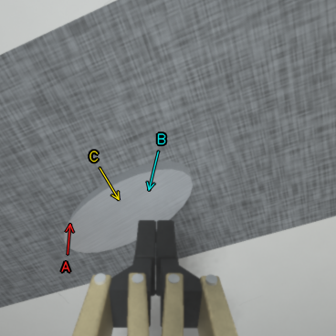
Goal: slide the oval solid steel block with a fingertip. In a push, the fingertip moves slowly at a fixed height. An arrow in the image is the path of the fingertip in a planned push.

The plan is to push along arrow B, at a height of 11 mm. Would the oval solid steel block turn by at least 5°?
Yes.
